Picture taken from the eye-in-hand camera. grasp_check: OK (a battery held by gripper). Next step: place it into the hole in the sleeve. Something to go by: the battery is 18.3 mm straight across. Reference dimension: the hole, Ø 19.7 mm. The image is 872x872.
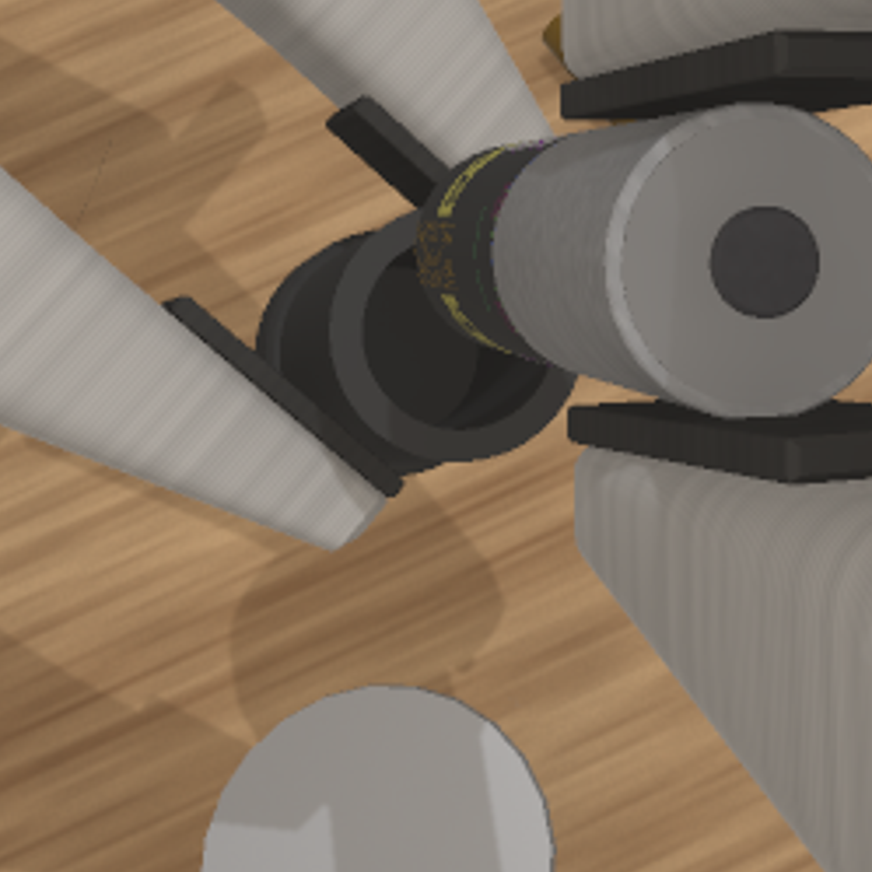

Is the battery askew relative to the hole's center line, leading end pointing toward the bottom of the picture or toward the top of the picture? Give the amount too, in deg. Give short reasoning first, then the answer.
Leading end at (517, 247)
50 mm back along its center line: (683, 257)
If it were straight, that would be at (710, 165)
The difference has a component of 92.7 px toward the bottom of the picture
At about 15.3 px/mm, that's 92.7 / 15.3 = 6.1 mm
Its rear end leans asin(6.1 / 50) = 7° that way, so its leading end points toward the top of the picture
Answer: up, 7 deg
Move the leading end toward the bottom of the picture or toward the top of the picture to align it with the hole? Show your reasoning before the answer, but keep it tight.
Leading end at (517, 247), hole at (460, 331)
Gap along the axis ≈ 24.1 mm
Pushed straight in, it lands at (457, 273)
Its miss has a component of 57.9 px toward the top of the picture
Scale that way ≈ 9.97 px/mm
Offset = 57.9 / 9.97 = 5.8 mm
Answer: down
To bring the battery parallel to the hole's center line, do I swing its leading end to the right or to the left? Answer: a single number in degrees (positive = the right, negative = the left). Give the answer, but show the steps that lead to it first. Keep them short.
Leading end at (517, 247)
50 mm back along its center line: (683, 257)
If it were straight, that would be at (710, 165)
The difference has a component of 24.5 px to the left
At about 14.56 px/mm, that's 24.5 / 14.56 = 1.7 mm
Its rear end leans asin(1.7 / 50) = 2° that way, so its leading end points to the right
Answer: -2
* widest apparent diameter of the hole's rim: 196 px
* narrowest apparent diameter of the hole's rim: 192 px
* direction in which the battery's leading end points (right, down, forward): [-0.32, 0.01, 0.95]
